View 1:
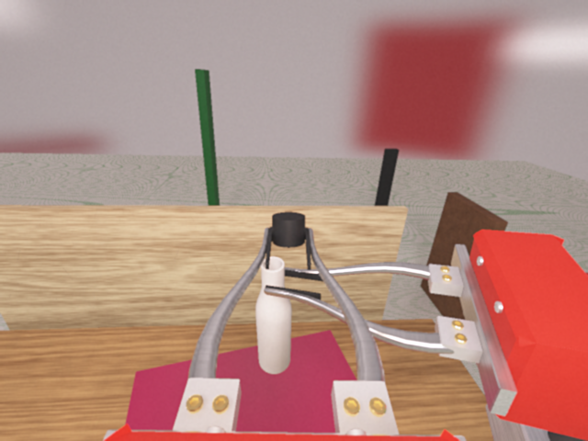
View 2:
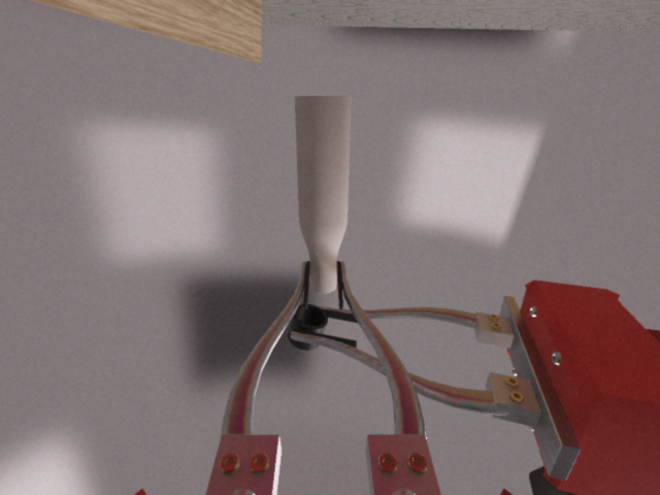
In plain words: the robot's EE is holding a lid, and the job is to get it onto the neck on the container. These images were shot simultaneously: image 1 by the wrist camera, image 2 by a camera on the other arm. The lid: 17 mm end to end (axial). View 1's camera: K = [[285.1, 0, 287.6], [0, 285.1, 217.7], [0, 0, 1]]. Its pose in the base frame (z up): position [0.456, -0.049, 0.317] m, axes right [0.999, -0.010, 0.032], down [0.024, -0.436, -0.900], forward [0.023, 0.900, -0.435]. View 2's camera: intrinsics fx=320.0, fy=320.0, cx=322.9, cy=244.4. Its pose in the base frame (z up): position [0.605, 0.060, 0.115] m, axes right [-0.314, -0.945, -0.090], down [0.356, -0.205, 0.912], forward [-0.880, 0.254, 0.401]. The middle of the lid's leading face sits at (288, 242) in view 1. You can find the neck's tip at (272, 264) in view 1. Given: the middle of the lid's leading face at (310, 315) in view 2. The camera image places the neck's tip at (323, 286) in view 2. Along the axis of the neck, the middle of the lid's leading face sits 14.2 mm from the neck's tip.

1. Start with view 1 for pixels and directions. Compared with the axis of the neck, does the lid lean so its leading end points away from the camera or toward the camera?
toward

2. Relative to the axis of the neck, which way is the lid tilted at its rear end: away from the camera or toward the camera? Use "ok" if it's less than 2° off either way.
away

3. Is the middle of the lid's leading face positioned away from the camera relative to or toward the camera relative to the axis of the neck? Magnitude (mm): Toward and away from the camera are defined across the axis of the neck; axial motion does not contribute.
away, 4.1 mm

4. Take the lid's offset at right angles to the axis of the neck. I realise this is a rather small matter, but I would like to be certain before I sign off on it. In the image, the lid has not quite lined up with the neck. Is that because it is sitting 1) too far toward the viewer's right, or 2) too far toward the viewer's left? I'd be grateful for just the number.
1
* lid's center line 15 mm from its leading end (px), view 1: (288, 218)
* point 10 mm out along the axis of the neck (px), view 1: (272, 251)
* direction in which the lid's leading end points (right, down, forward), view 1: [0.00, 0.96, 0.26]
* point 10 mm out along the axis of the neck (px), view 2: (323, 301)
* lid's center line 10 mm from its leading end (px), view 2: (306, 328)
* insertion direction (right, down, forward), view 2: [0.00, -0.92, -0.40]
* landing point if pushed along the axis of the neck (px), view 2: (310, 294)
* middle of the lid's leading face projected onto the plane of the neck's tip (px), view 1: (288, 259)

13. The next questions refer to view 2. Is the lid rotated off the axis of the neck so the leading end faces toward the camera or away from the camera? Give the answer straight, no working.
toward

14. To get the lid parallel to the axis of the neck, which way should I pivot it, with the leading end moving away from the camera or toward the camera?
away
